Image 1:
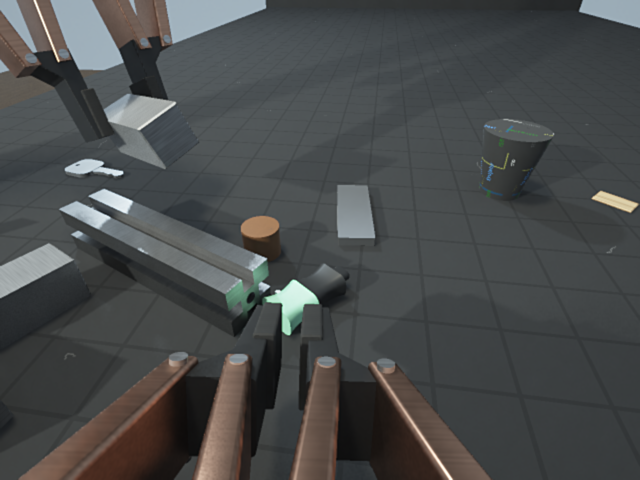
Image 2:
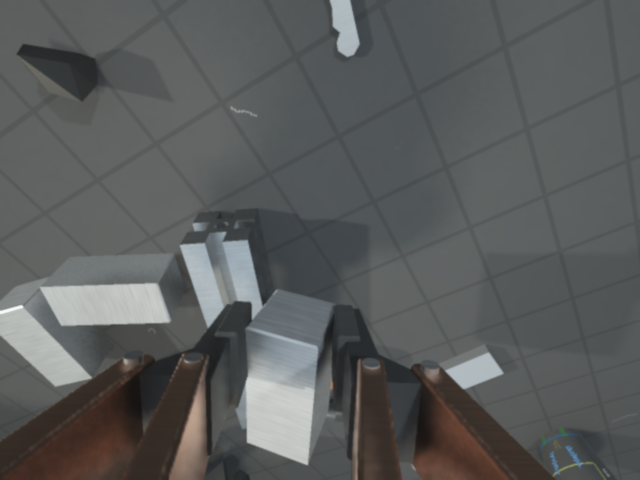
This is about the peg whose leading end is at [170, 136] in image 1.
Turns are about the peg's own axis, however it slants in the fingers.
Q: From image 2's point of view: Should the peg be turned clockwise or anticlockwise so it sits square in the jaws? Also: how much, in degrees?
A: Anticlockwise, 18°

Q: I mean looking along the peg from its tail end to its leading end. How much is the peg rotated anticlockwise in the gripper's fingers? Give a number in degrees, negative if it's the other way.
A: -18

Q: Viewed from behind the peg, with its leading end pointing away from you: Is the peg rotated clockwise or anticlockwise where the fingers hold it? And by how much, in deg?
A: Clockwise, 18°
